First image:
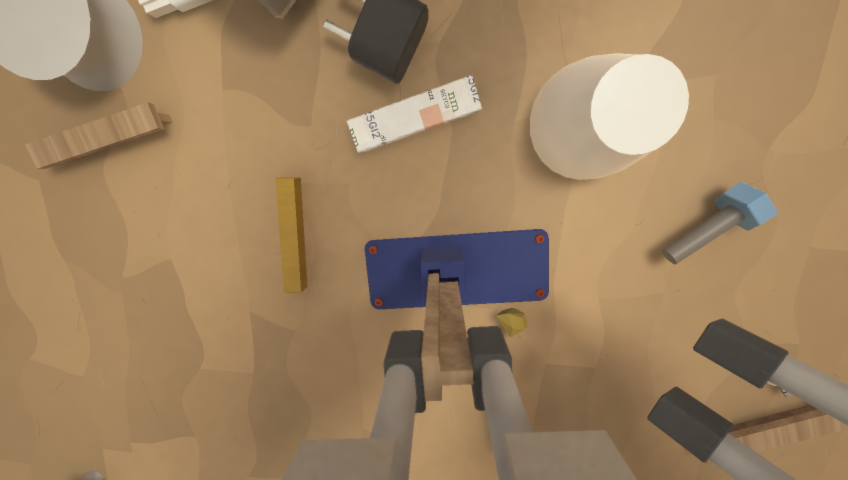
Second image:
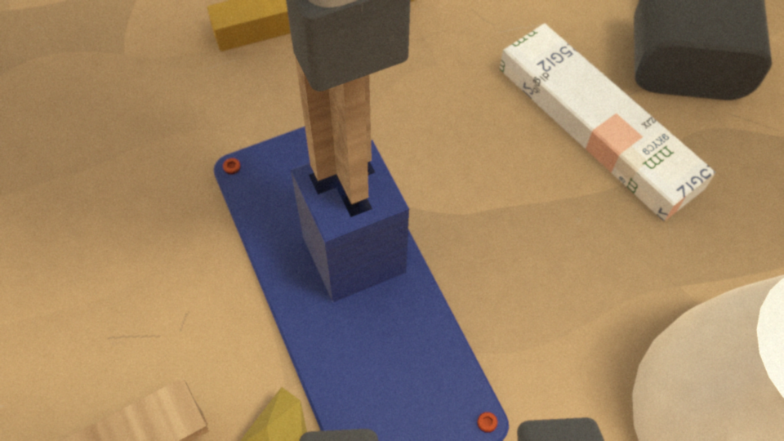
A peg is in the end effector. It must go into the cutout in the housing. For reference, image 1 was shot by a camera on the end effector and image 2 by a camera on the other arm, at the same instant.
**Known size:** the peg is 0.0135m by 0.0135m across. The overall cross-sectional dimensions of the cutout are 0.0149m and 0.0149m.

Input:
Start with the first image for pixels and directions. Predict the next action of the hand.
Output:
It's lined up and straight, so push it straight in.
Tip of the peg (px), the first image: [443, 286]
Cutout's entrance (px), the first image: [443, 283]
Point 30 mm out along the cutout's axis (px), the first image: [444, 306]
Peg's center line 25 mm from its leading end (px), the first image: [444, 306]
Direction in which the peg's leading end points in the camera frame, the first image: [0.04, -0.21, 0.98]
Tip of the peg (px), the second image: [348, 177]
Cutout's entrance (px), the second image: [349, 188]
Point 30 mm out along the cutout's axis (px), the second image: [343, 113]
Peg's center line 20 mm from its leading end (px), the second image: [344, 127]
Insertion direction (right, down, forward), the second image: [-0.01, 0.48, 0.88]
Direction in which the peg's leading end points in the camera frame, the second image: [-0.01, 0.48, 0.88]
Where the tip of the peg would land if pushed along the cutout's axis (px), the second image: [349, 188]
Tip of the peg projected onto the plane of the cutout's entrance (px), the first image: [443, 283]
